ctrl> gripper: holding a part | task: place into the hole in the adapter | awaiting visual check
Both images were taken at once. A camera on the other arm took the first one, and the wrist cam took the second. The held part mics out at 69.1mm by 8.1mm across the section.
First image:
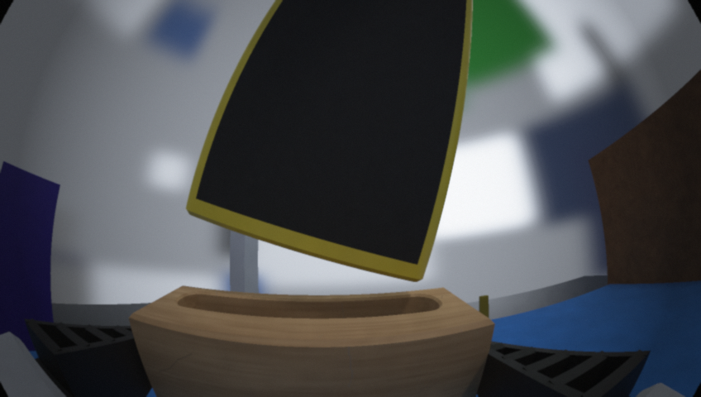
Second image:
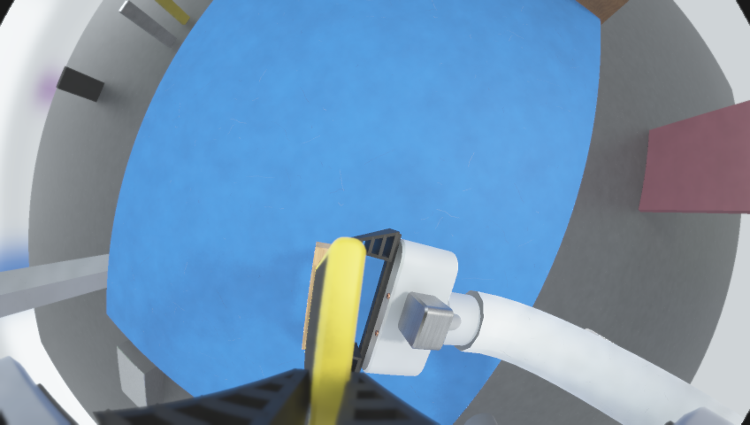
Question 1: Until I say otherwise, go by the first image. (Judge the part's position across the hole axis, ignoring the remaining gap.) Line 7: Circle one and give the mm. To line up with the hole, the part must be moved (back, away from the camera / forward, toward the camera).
Forward, toward the camera, 4.0 mm
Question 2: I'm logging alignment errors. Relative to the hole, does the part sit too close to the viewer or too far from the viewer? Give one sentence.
It sits too far from the viewer.
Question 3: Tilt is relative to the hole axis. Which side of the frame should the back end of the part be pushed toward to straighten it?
Left
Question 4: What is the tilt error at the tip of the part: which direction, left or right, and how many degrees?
Left, 16°
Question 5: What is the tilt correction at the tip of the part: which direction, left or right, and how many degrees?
Right, 16°
